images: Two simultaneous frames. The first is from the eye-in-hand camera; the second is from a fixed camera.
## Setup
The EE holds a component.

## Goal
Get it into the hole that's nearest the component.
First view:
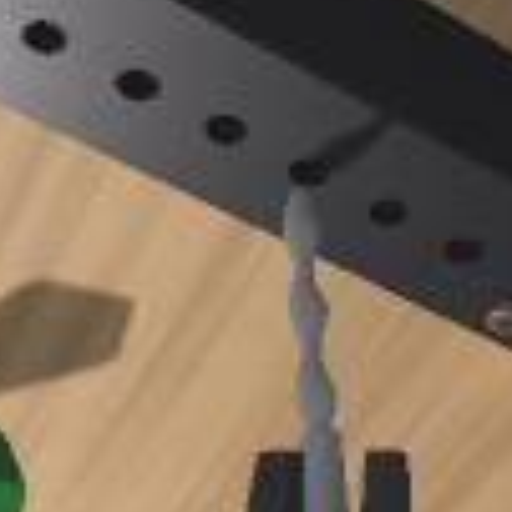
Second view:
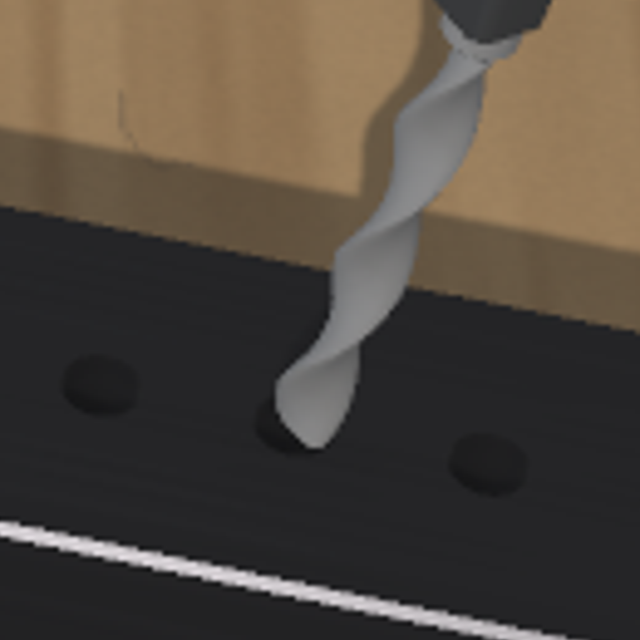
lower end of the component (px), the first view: [299, 198]
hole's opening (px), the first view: [309, 172]
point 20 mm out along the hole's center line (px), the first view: [294, 327]
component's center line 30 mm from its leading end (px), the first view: [321, 457]
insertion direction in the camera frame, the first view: [0.00, -0.64, 0.77]
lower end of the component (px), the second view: [300, 422]
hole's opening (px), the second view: [294, 424]
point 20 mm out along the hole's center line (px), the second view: [358, 156]
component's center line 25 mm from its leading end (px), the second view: [457, 79]
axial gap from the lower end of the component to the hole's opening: 2.3 mm
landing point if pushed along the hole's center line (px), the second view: [293, 451]
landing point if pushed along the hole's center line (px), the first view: [301, 182]
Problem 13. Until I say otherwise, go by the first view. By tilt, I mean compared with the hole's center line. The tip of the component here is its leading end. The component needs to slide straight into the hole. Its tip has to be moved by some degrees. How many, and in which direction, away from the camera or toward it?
2.0 degrees, away from the camera.
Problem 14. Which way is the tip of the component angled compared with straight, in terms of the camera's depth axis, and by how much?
Toward the camera, 2.0°
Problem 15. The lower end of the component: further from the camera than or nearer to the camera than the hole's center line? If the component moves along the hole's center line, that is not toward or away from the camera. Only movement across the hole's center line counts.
further
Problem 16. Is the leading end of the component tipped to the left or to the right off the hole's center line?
left
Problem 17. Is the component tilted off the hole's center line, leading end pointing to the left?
yes
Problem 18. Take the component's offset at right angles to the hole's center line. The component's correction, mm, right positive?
0.7 mm
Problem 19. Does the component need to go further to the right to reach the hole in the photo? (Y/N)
Y
